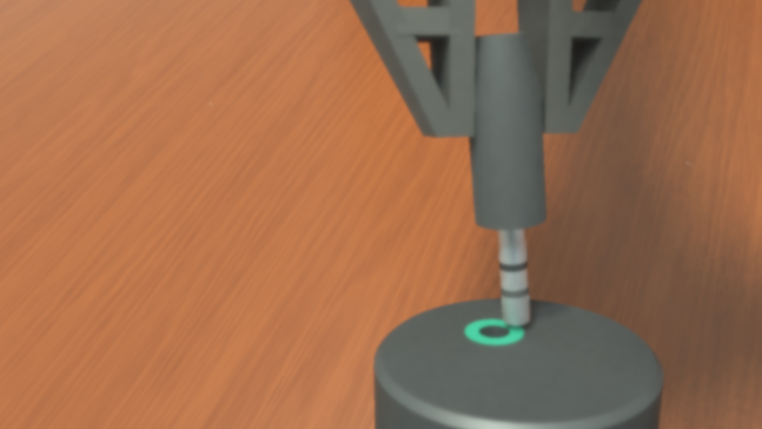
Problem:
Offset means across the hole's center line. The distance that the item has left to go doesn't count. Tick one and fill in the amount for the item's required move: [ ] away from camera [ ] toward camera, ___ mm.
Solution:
Toward camera, 2 mm
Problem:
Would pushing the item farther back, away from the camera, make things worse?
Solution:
Yes
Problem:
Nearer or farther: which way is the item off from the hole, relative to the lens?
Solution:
Farther
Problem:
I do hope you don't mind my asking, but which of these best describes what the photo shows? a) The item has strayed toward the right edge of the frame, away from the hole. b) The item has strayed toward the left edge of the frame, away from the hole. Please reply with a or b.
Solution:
a
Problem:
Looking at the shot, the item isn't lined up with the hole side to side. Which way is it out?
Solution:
Right
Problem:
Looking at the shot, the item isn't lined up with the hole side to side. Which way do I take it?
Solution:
Left
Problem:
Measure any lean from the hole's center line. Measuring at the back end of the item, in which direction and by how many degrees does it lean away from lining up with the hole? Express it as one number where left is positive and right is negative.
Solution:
+5.1°
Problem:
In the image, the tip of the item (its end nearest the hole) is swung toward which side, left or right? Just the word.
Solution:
right
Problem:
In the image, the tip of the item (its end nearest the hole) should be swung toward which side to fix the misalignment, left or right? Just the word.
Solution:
left
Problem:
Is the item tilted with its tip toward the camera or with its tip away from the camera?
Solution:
It's tilted 2.1° with its tip away from the camera.
